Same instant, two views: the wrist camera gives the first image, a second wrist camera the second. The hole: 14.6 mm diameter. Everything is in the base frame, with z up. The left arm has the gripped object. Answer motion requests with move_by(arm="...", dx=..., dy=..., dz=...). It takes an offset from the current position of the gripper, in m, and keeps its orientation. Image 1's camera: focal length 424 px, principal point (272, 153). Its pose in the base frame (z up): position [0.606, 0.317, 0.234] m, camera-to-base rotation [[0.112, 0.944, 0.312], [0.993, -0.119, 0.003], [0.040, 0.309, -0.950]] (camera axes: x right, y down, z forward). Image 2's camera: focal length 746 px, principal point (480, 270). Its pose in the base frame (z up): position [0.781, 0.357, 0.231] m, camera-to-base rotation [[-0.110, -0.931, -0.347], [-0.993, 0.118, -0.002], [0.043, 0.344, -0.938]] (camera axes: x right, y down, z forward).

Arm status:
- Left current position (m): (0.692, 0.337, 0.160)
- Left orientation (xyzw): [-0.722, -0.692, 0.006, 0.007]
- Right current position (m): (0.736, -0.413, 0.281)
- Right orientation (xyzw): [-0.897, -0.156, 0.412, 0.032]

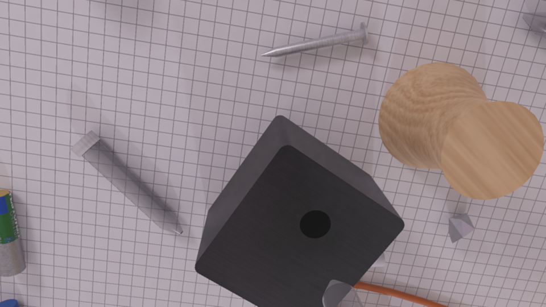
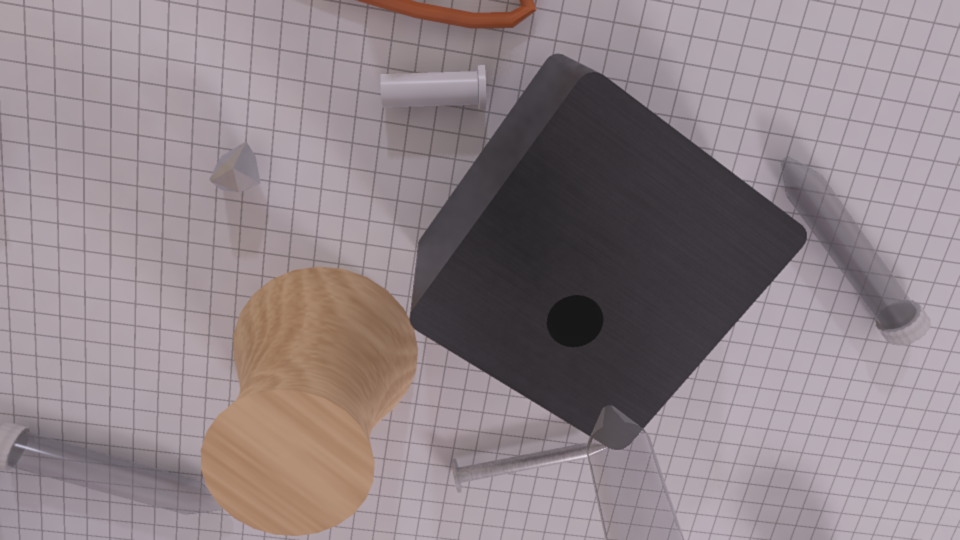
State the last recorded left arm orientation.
[-0.722, -0.692, 0.006, 0.007]
